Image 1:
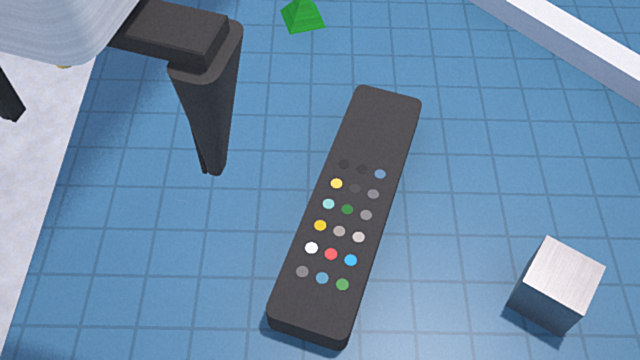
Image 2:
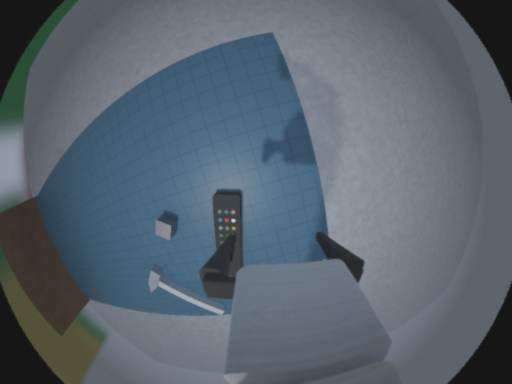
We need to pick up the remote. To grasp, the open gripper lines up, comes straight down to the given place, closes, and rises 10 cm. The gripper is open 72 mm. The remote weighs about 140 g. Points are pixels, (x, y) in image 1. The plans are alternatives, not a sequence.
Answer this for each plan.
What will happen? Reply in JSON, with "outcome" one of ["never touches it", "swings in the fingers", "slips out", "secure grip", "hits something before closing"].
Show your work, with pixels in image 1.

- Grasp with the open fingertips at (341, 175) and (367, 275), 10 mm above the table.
Way in: a finger hits the remote at (347, 166).
Answer: {"outcome": "hits something before closing"}

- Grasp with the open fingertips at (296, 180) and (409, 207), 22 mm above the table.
Way in: clear.
Between the pads: nothing. They close 3 mm short of it.
Answer: {"outcome": "never touches it"}

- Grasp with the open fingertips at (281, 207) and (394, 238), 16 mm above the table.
Way in: clear.
The fingers overlap it by 4 mm from their tips.
Width at the pads: 48 mm
Once gripped, the pads press on it head-on.
Weight: about 140 g
Center of mass: (351, 202), 21 mm horizontally from the middle of where it's gripped
The pads can hold that.
Answer: {"outcome": "secure grip"}
